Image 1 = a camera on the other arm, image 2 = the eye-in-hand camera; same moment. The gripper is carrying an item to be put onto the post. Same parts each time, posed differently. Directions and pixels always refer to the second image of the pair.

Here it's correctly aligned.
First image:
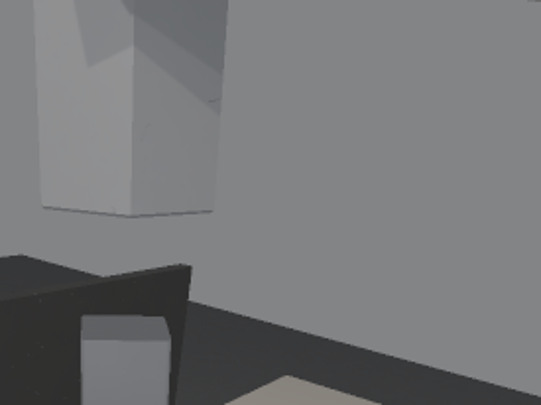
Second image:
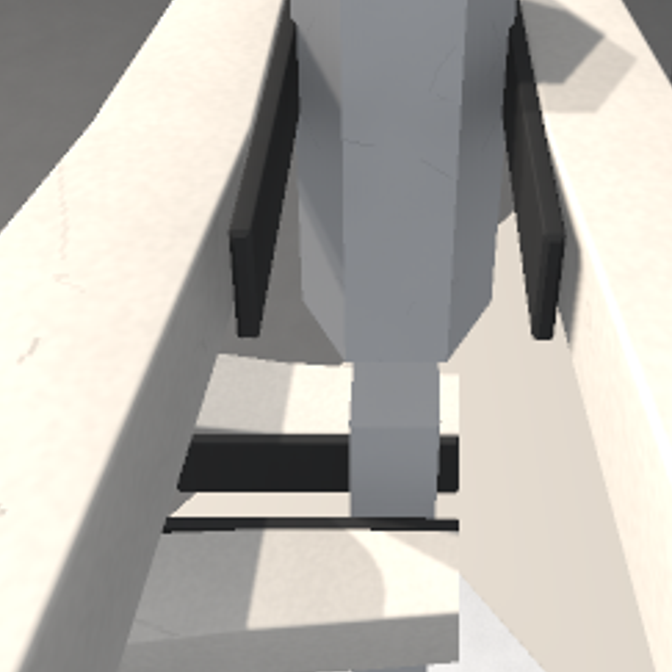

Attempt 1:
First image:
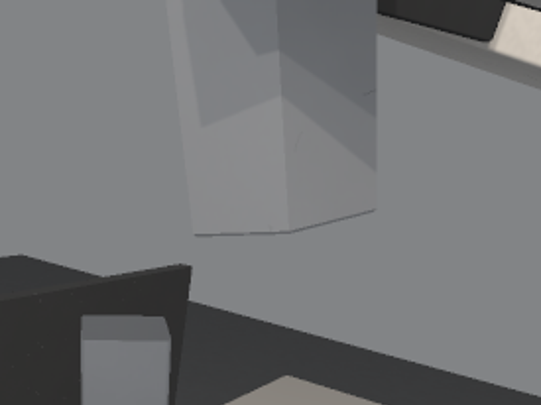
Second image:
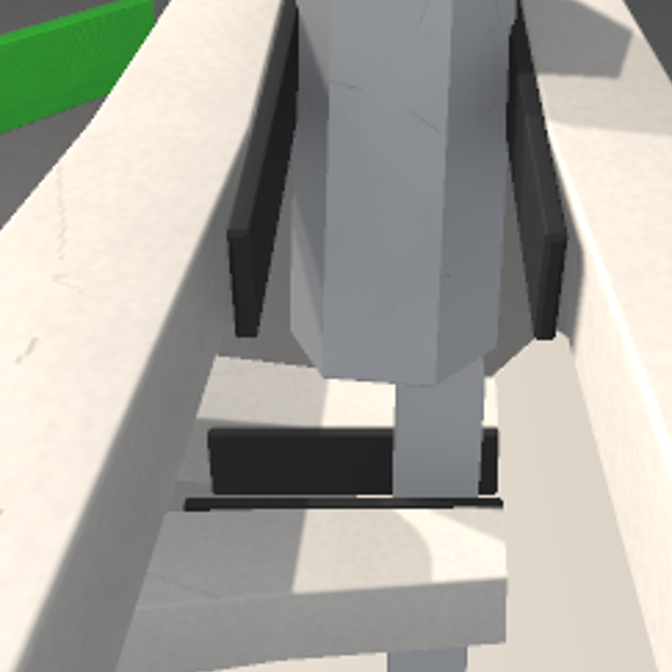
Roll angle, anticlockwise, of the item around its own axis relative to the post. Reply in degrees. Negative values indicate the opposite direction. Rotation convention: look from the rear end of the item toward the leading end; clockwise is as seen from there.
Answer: -8
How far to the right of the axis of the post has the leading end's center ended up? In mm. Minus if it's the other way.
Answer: -5
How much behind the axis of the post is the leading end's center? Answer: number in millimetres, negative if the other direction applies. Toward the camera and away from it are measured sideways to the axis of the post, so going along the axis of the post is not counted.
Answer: -15
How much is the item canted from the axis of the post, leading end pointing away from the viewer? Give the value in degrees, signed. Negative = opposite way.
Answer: -10
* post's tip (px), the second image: (439, 359)
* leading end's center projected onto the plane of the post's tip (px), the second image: (389, 453)

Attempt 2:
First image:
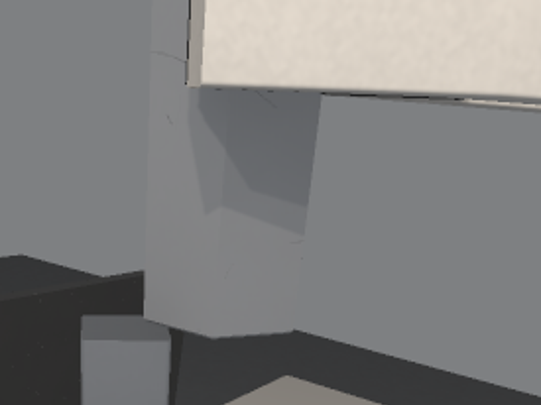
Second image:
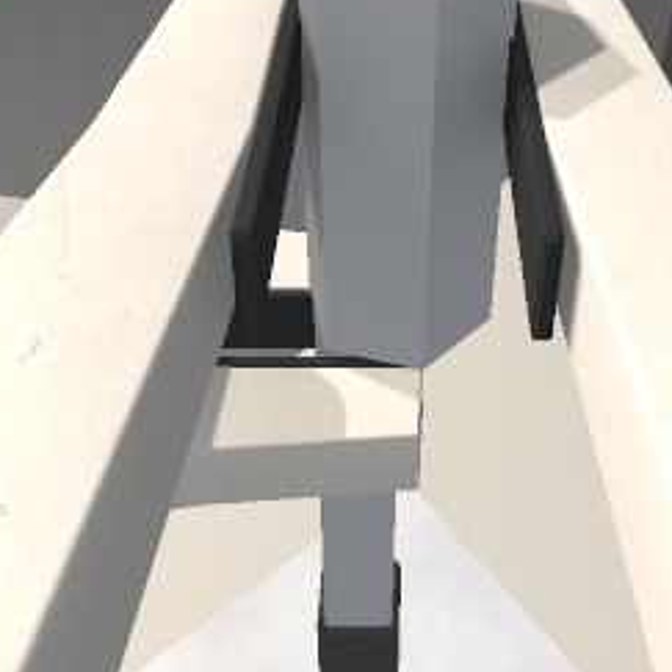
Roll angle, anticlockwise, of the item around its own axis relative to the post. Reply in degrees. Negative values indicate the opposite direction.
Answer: -15
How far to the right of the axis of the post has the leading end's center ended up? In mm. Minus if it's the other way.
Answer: 4
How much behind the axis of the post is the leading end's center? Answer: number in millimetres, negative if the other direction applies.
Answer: -12
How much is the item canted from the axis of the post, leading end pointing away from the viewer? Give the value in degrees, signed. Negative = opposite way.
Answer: 0
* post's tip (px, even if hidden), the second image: (358, 230)
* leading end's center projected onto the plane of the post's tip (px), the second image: (398, 303)

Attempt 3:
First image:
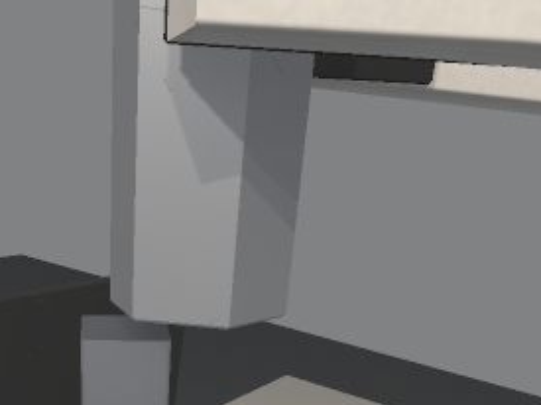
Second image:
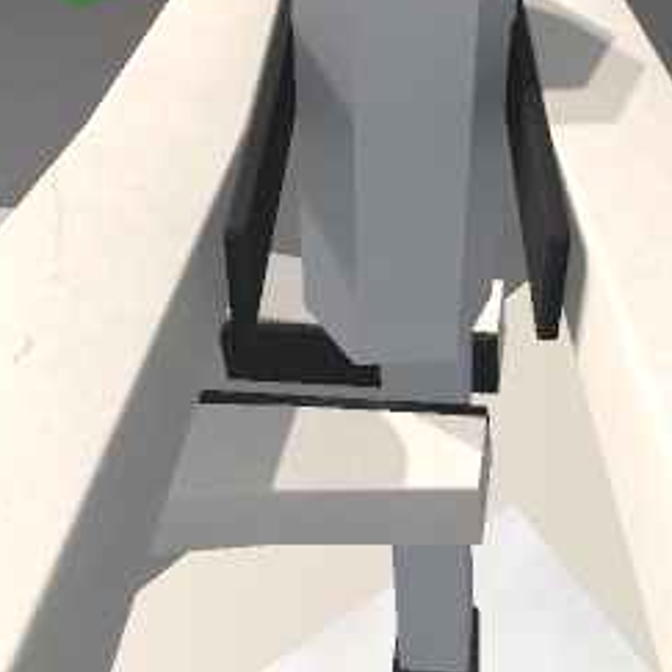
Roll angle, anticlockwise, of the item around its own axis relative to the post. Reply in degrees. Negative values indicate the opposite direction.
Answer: 12
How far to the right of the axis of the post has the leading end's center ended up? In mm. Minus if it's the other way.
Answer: -3
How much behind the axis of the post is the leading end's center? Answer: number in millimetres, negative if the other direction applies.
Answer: -7
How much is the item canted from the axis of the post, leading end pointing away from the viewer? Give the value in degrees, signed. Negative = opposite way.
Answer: 1
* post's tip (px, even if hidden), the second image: (424, 273)
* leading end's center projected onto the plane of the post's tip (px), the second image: (400, 321)
